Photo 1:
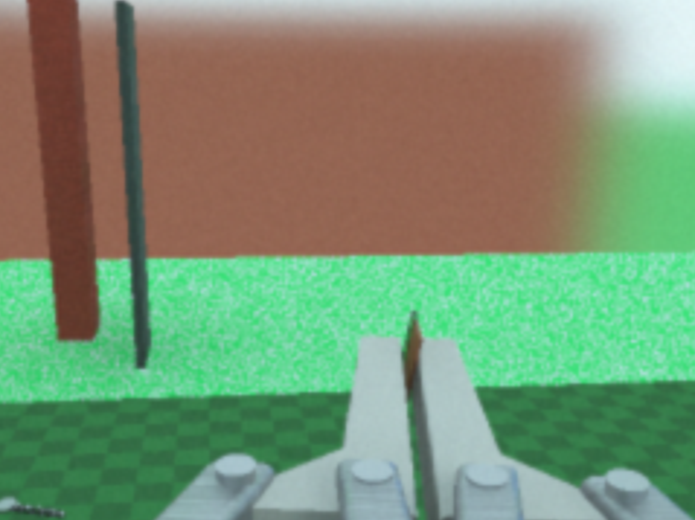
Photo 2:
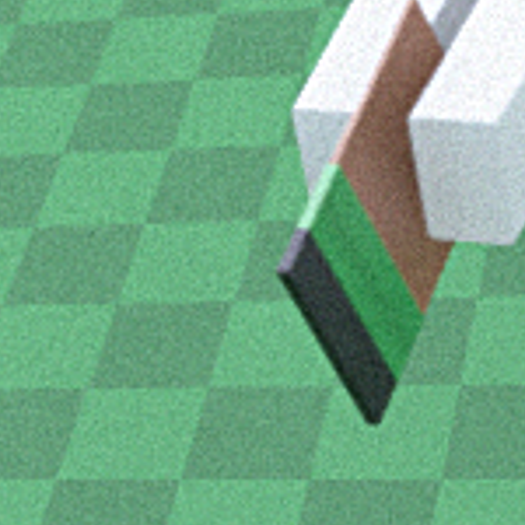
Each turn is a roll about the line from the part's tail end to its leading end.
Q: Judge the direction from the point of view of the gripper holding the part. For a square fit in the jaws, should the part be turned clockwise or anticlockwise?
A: Anticlockwise

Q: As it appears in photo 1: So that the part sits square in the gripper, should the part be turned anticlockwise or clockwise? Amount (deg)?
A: Anticlockwise, 10°

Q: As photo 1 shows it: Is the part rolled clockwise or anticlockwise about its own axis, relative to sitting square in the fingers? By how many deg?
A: Clockwise, 10°
